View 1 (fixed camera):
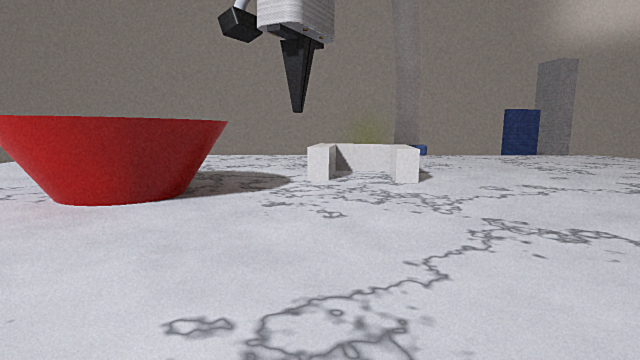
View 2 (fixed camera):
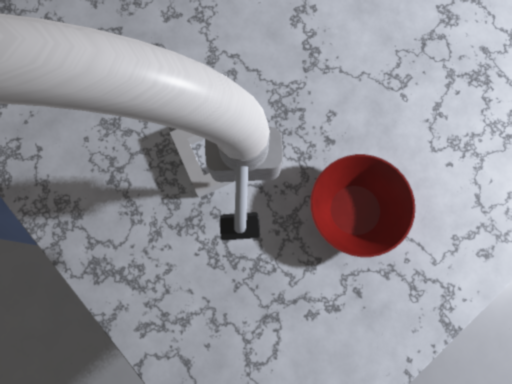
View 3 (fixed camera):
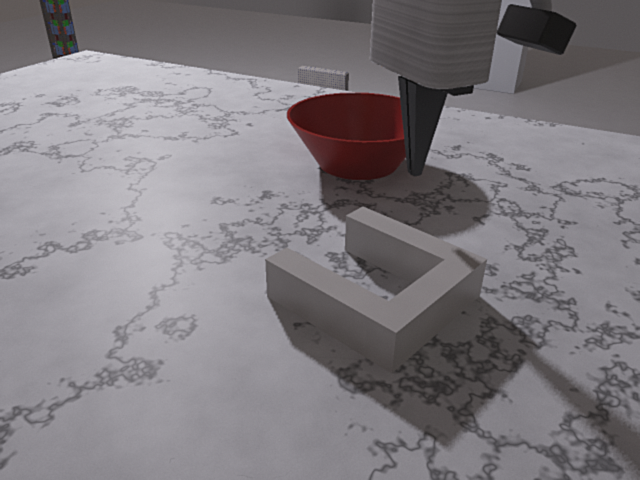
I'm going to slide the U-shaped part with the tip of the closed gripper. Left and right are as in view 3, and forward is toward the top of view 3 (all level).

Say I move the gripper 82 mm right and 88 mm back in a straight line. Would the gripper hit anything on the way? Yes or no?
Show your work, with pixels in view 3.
Path of the gripper's tip: (414, 174) to (558, 232)
Height above the table: 69 mm to 69 mm
Nothing is in the way.
Answer: No
